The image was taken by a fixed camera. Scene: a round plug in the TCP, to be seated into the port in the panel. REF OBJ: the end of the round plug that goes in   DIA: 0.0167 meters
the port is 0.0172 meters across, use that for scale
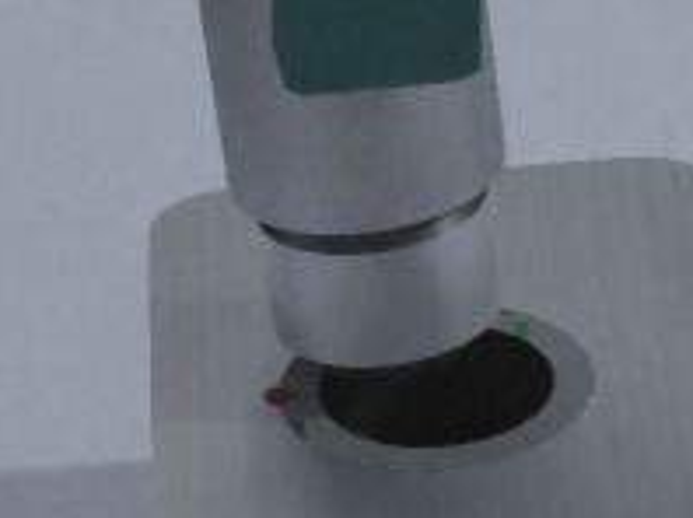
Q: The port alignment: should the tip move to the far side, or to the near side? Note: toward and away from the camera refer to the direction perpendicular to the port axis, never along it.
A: near side

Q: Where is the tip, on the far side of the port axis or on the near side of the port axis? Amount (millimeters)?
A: 4 mm to the far side

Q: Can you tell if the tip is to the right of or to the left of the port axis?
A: left

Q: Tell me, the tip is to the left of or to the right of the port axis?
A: left

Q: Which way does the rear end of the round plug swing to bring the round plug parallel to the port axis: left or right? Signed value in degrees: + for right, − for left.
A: 3

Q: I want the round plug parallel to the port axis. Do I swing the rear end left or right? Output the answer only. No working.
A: right

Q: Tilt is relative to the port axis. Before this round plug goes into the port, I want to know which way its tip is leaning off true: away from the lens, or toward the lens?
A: Toward the lens

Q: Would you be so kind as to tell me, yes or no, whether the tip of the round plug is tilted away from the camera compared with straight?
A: No
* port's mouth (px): (436, 385)
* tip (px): (392, 340)
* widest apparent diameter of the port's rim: 237 px
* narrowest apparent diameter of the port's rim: 123 px
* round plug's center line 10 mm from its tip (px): (374, 218)
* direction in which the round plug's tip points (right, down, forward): [0.11, 0.84, 0.52]
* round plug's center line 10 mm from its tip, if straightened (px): (382, 220)
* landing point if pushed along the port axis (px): (393, 358)
